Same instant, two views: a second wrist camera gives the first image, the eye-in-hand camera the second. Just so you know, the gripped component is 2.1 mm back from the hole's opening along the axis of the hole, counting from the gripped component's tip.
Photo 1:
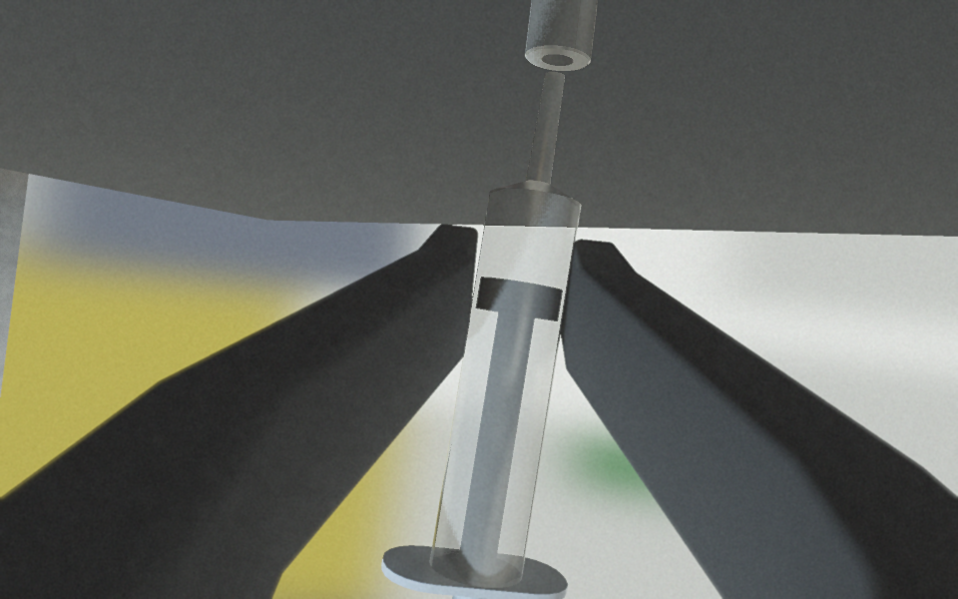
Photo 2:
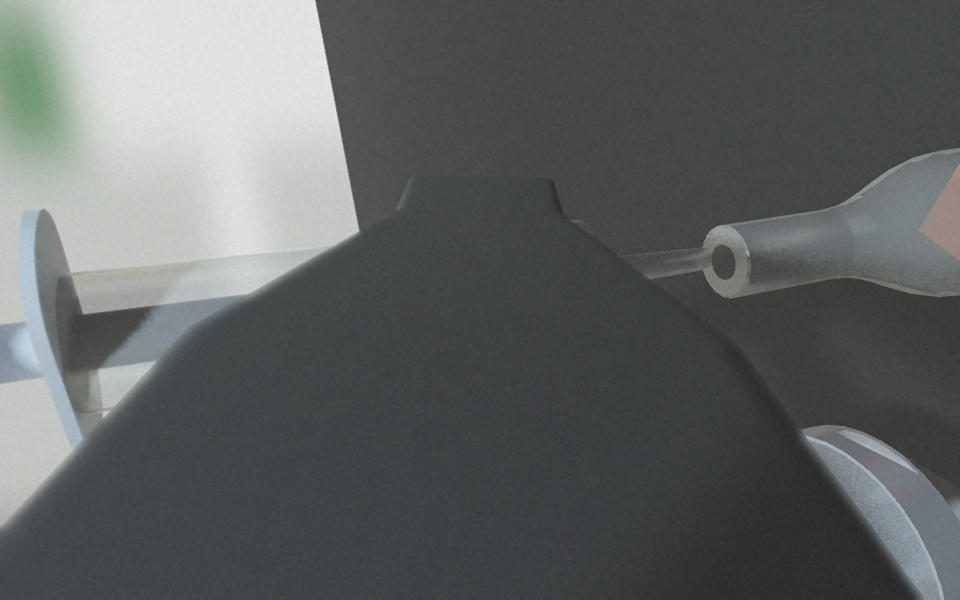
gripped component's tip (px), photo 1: (555, 75)
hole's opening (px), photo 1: (557, 60)
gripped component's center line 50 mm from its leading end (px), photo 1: (513, 333)
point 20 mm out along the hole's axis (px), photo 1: (544, 165)
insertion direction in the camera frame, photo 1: [0.12, -0.99, 0.01]
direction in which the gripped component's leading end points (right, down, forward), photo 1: [0.16, -0.99, 0.03]
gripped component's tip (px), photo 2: (704, 258)
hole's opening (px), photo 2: (723, 262)
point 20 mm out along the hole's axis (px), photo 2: (619, 280)
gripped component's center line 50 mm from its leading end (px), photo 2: (421, 296)
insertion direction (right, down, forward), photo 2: [0.94, -0.16, 0.31]
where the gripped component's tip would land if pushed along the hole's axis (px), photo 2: (715, 256)
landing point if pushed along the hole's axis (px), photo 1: (556, 64)
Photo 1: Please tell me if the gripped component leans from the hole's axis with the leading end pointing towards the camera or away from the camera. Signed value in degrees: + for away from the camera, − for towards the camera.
1
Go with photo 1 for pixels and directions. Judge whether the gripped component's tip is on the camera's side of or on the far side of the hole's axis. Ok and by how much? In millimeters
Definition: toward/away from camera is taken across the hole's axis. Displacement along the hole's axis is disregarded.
far side, 2 mm
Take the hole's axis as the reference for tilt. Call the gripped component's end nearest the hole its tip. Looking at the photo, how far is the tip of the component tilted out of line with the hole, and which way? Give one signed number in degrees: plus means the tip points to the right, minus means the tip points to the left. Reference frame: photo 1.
2°
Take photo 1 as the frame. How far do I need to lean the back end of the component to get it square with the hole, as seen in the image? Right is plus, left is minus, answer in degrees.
2°
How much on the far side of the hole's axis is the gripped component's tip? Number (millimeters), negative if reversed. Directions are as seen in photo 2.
2
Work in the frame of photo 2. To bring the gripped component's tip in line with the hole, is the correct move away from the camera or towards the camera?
towards
